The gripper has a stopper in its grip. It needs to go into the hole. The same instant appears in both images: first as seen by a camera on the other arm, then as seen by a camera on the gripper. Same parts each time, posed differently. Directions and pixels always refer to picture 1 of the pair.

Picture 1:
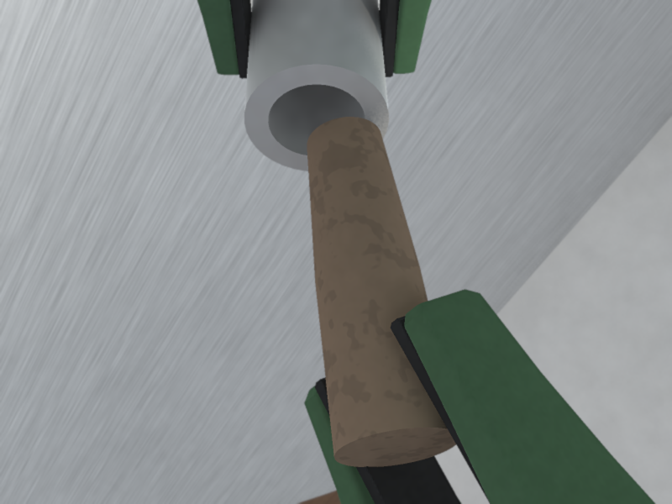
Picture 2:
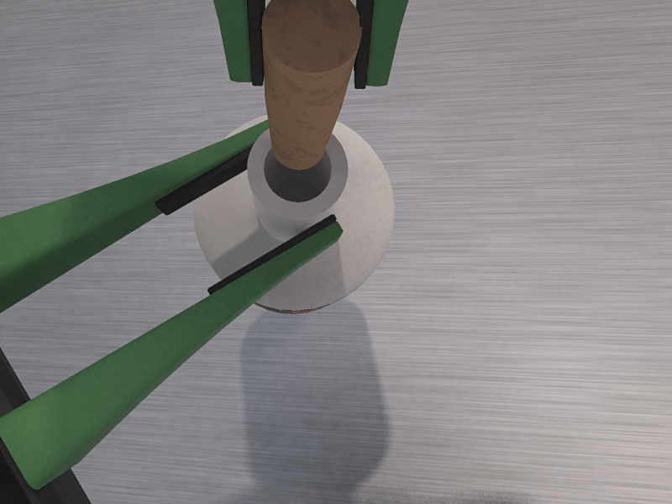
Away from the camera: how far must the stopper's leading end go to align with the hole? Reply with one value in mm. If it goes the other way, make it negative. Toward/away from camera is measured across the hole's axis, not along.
-2.4
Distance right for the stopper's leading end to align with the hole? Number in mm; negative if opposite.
-3.6
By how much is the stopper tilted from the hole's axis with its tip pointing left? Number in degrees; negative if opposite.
+6
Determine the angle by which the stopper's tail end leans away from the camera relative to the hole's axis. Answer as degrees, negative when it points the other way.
+6
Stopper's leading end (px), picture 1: (344, 142)
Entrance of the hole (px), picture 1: (316, 122)

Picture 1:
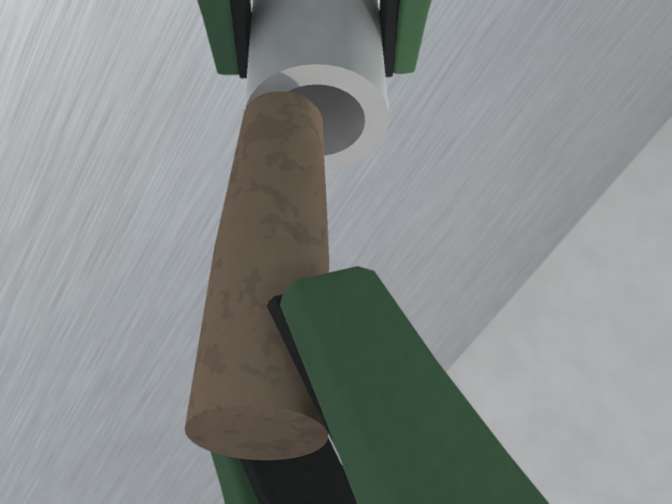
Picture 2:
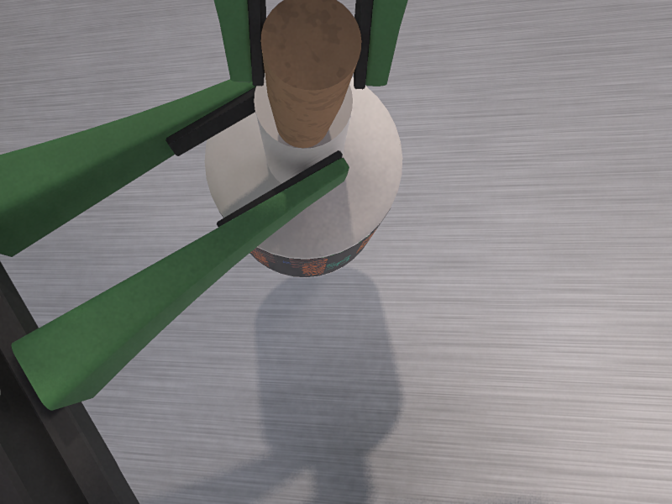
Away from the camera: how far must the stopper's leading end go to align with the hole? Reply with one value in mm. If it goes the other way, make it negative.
+2.6
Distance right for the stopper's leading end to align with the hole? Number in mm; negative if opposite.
+4.3
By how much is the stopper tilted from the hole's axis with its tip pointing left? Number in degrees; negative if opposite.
-2
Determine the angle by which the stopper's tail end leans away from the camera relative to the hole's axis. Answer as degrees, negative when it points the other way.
+1
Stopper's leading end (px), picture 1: (282, 121)
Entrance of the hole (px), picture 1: (316, 122)
